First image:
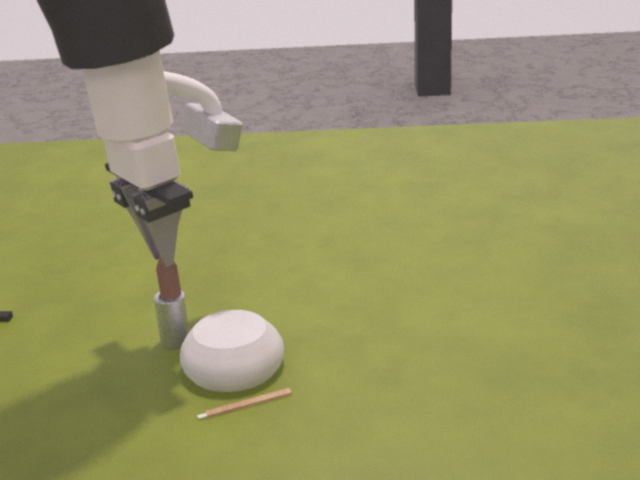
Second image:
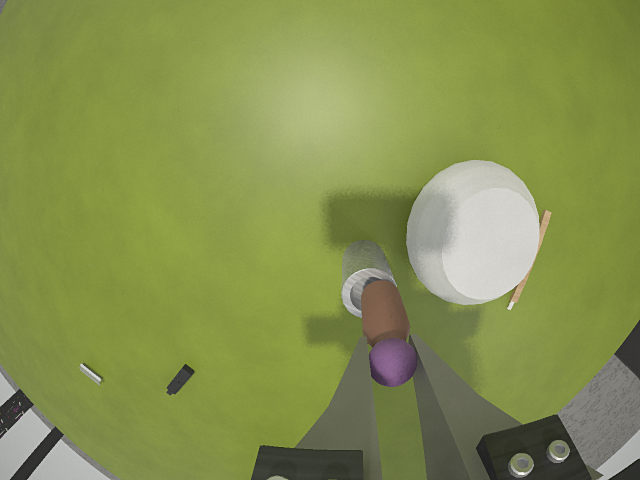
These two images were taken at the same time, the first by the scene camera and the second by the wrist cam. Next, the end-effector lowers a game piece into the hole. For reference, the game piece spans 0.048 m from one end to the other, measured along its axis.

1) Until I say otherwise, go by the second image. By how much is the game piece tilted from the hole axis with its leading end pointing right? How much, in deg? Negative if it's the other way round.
1

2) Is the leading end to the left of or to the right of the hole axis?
Right

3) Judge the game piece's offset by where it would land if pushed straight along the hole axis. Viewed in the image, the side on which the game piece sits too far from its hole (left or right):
Right

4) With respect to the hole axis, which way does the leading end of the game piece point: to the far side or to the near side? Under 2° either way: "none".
none
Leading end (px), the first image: (171, 294)
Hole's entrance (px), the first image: (169, 295)
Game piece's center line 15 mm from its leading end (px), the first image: (168, 278)
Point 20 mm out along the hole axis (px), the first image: (165, 273)
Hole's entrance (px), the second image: (369, 295)
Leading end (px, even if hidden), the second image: (380, 297)
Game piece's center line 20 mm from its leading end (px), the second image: (385, 324)
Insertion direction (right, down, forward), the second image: [0.08, -0.27, 0.96]
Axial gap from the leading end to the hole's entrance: 2.8 mm
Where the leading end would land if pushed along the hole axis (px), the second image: (379, 294)
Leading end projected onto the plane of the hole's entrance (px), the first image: (171, 297)

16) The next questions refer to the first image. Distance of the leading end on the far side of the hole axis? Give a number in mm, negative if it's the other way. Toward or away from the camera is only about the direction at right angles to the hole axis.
-3.8
